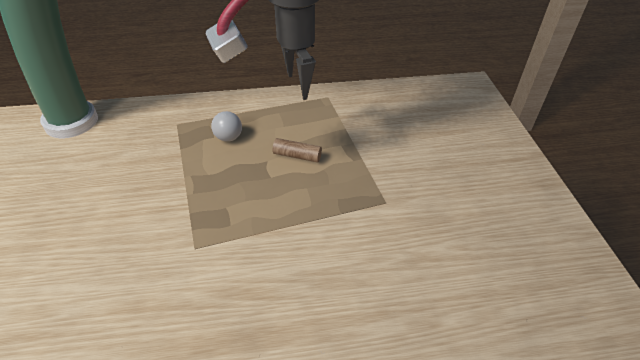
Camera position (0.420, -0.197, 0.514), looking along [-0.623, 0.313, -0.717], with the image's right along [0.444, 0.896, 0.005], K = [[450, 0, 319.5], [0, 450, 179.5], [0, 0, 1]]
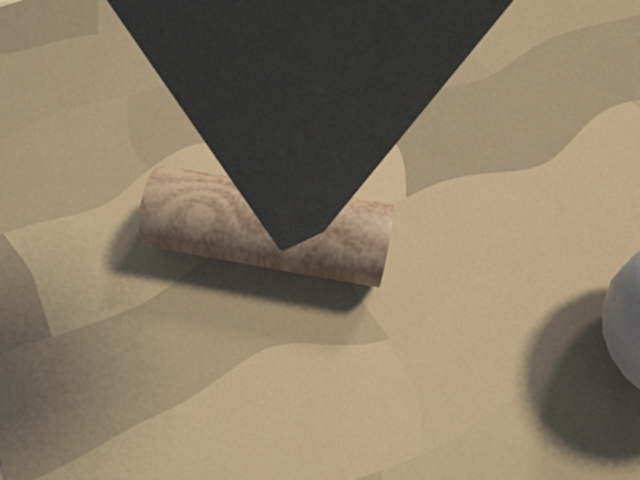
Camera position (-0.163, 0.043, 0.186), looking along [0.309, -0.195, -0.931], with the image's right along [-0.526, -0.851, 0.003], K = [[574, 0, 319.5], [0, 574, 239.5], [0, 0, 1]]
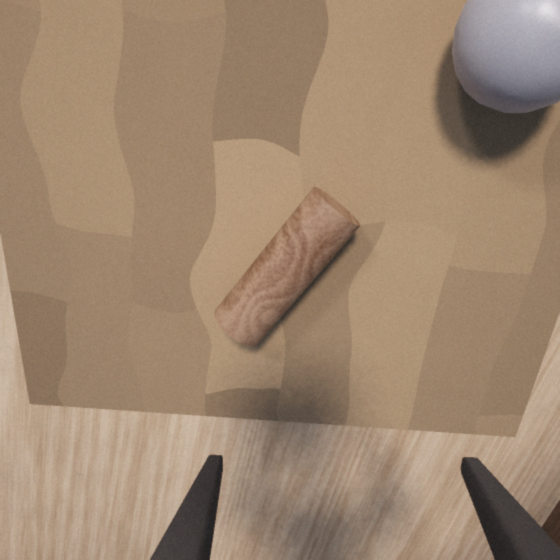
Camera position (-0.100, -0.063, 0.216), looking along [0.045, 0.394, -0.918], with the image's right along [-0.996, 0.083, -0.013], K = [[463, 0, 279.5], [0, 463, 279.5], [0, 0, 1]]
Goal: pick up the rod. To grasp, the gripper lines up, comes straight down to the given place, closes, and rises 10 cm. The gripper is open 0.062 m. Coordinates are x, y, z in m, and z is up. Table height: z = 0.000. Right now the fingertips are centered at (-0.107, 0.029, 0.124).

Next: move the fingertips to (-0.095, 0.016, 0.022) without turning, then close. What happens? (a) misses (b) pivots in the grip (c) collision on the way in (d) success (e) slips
e

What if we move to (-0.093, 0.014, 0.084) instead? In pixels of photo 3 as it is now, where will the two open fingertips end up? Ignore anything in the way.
(187, 335) and (377, 337)

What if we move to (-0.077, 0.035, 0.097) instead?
(142, 415) and (334, 417)

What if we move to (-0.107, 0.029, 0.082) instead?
(238, 368) and (418, 369)

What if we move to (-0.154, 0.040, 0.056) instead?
(364, 345) and (519, 346)

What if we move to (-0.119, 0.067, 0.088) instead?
(282, 464) and (454, 466)

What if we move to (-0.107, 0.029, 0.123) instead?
(223, 457) and (459, 459)

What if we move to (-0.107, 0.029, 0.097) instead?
(233, 396) and (431, 398)
